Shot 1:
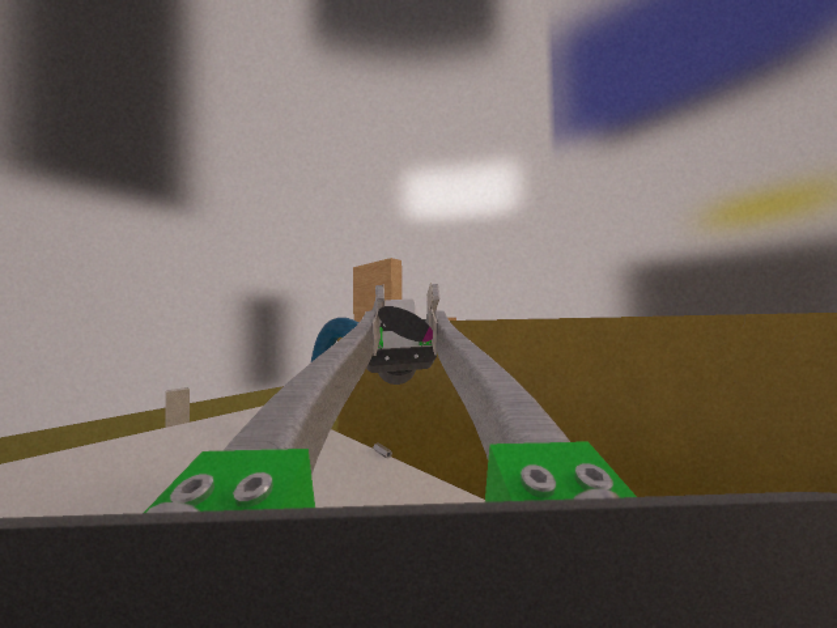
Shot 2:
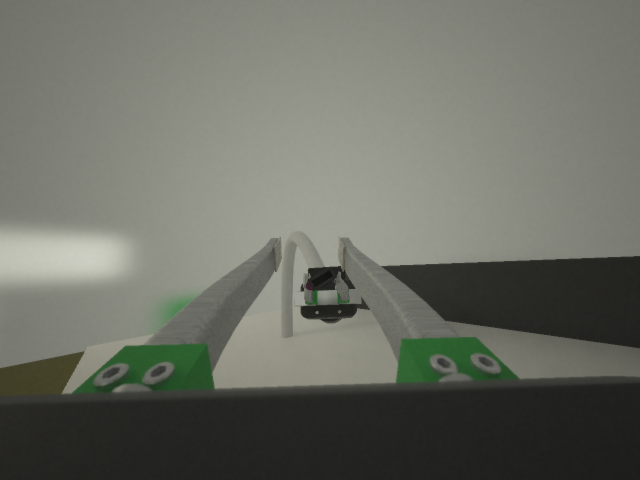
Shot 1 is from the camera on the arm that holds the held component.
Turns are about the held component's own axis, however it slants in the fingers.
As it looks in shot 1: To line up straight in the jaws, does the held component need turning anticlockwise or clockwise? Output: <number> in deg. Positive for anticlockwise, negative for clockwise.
+27
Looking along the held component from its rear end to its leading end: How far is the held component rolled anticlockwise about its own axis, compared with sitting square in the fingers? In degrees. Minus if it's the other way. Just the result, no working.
-27
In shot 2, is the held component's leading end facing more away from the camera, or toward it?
Toward
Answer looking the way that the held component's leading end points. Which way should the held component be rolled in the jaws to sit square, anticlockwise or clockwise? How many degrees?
Anticlockwise, 27 degrees
